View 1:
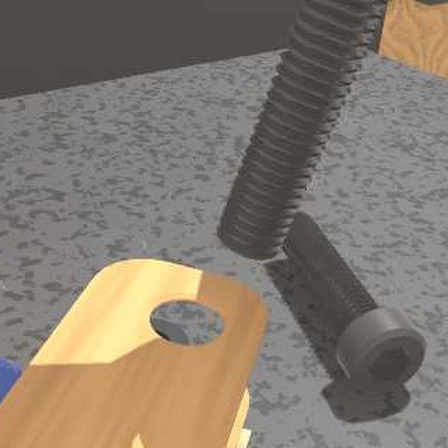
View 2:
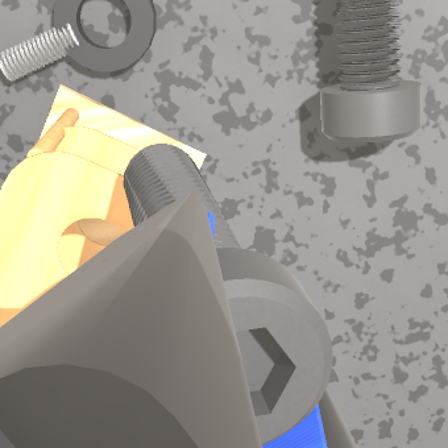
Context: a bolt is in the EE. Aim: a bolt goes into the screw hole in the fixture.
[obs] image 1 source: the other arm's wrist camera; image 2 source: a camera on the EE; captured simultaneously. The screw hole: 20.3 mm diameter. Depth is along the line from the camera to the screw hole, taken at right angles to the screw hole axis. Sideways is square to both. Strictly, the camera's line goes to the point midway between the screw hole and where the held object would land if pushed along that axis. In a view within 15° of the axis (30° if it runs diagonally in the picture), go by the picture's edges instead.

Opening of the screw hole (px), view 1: (187, 318)
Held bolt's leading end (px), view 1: (247, 241)
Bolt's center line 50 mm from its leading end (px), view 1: (314, 77)
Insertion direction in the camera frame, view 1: [-0.16, 0.75, 0.64]
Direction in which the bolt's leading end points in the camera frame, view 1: [-0.33, 0.72, 0.61]
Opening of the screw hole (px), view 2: (92, 253)
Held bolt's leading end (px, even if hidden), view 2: (161, 179)
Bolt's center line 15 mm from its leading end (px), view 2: (168, 197)
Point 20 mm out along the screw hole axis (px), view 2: (82, 279)
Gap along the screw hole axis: 9.6 mm
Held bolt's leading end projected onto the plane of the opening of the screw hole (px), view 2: (163, 169)
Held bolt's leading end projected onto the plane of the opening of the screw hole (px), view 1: (242, 268)
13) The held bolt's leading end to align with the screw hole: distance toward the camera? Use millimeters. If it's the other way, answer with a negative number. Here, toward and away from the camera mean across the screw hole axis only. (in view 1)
+28.5
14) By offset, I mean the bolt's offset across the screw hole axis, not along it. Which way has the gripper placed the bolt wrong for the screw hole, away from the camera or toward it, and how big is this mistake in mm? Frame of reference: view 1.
Away from the camera, 28.5 mm.
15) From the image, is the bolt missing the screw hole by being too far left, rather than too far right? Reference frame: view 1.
No
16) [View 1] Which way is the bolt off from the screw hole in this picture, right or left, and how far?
Right, 13.3 mm
